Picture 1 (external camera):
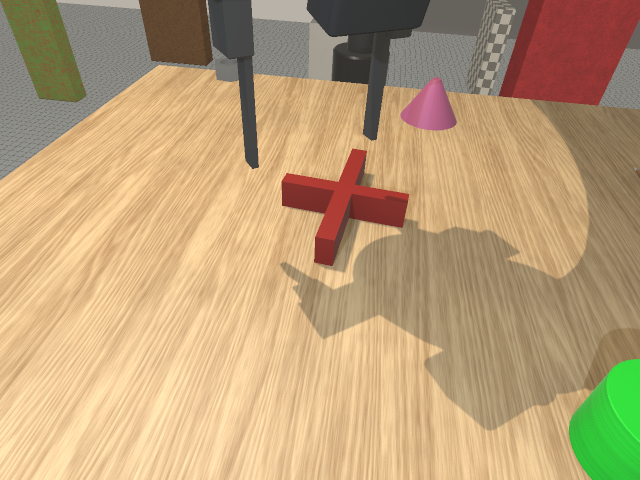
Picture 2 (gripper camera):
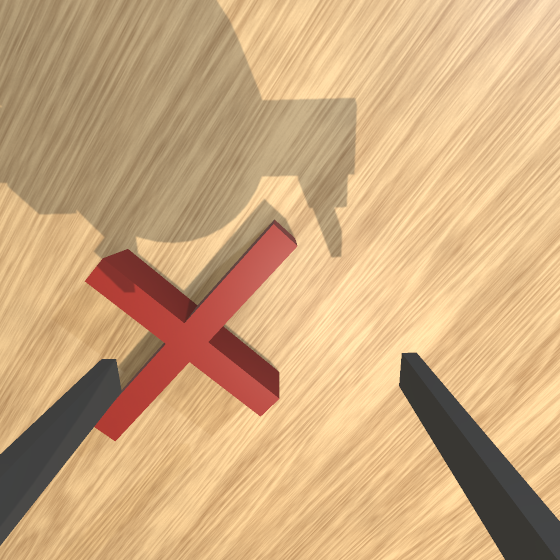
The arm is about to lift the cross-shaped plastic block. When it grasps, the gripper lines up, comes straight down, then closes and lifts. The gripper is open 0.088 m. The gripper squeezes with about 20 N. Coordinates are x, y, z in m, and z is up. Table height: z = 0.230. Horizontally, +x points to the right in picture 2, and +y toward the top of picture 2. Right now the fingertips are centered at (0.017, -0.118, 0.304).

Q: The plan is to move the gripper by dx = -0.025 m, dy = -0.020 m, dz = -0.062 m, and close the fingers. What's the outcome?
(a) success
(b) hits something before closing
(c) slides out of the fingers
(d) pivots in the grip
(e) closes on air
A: a
